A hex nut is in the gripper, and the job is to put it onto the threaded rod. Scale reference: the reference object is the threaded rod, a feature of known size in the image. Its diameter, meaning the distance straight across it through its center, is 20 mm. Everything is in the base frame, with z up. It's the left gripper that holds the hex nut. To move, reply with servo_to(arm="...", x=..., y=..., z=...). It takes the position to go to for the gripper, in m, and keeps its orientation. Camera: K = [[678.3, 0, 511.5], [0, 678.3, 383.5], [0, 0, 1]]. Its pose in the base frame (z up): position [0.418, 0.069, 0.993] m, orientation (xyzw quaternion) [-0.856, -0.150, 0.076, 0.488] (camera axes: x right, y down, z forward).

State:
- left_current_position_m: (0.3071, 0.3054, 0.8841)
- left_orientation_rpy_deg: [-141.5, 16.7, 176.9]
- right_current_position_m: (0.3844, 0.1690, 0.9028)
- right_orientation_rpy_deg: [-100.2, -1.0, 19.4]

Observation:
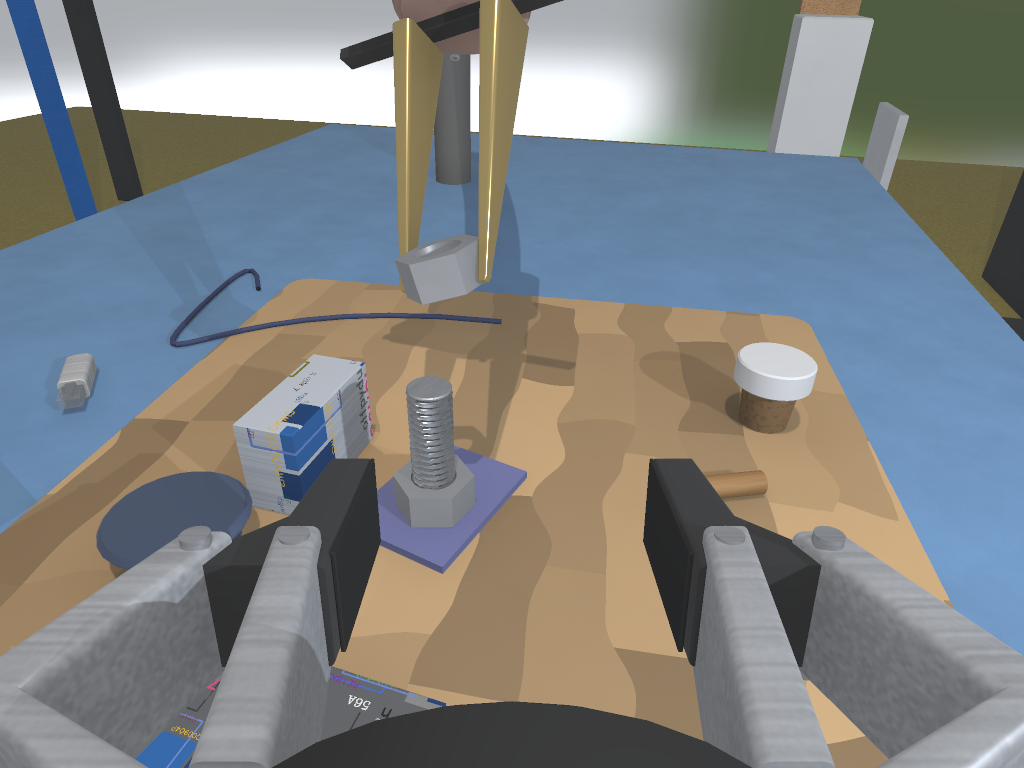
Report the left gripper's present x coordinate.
0.3071
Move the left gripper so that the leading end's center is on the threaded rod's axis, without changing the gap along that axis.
servo_to(arm="left", x=0.3063, y=0.2836, z=0.8841)
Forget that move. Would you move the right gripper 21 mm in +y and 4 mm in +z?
servo_to(arm="right", x=0.3844, y=0.1900, z=0.9068)
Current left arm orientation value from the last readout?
[-141.5, 16.7, 176.9]
